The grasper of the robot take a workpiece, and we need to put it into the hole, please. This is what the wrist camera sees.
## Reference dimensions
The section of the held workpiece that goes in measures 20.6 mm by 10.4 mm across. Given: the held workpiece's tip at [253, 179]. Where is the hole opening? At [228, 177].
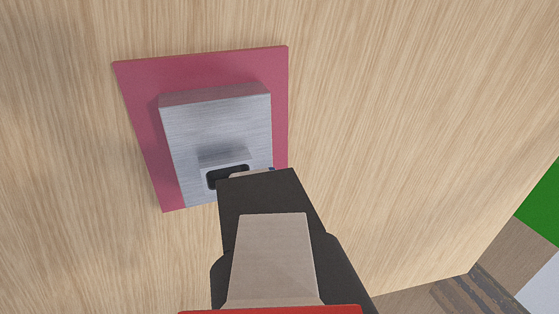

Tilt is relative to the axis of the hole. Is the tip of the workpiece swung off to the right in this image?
Yes.
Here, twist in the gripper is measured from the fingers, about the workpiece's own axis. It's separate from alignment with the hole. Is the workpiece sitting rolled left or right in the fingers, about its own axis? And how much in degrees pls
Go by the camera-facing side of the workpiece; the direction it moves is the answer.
0 deg
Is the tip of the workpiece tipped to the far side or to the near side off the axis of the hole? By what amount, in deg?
far side, 3 deg
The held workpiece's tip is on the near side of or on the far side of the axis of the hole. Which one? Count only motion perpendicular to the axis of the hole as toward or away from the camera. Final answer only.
near side
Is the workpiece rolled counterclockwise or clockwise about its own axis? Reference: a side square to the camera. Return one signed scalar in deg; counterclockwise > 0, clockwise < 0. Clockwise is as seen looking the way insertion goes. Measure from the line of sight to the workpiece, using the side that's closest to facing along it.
-9
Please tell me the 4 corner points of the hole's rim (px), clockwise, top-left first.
[206, 172], [248, 164], [249, 181], [209, 190]
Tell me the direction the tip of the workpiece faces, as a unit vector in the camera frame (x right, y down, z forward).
[-0.25, -0.51, 0.82]
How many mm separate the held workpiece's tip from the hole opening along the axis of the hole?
26.7 mm
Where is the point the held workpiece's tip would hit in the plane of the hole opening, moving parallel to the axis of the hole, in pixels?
[240, 148]
